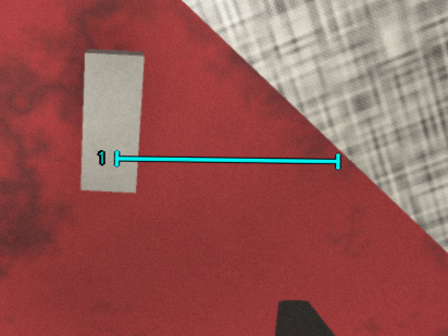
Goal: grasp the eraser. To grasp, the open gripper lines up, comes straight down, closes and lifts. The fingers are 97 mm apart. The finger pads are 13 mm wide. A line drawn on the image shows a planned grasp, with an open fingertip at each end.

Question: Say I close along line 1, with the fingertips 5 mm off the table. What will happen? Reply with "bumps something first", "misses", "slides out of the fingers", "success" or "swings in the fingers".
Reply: bumps something first
